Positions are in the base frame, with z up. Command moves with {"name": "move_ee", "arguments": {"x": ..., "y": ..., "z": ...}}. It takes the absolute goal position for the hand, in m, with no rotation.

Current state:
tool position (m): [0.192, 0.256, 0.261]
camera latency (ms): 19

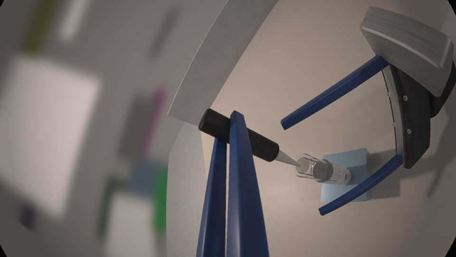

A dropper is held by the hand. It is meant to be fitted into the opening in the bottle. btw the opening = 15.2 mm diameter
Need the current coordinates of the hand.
[0.192, 0.256, 0.261]
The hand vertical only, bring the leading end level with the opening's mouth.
{"name": "move_ee", "arguments": {"x": 0.192, "y": 0.256, "z": 0.261}}
